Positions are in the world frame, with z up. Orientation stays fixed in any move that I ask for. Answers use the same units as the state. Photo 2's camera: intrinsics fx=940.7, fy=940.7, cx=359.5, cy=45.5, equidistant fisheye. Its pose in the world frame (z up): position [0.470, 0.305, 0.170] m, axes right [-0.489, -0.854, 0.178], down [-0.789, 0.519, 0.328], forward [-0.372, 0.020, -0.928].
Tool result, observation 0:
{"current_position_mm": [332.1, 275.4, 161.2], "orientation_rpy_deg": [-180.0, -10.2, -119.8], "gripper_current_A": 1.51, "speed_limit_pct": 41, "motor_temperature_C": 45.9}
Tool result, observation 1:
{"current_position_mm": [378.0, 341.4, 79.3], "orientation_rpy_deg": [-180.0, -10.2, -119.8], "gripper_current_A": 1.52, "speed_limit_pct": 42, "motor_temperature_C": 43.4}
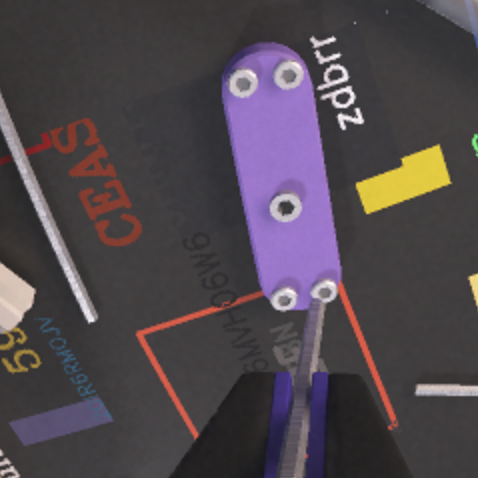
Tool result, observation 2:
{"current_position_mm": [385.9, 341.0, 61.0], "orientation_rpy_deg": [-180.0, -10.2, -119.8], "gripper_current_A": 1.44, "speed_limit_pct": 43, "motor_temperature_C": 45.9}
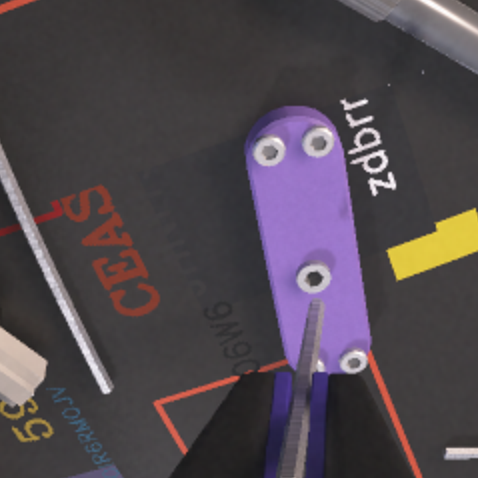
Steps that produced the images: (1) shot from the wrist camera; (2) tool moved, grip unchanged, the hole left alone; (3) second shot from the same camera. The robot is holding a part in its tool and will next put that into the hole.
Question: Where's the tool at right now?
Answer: [385.9, 341.0, 61.0]
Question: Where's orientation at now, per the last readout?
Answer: [-180.0, -10.2, -119.8]
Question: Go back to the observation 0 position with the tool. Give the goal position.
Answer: [332.1, 275.4, 161.2]
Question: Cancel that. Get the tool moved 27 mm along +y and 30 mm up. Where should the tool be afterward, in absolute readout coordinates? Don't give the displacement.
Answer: [385.9, 368.0, 91.0]
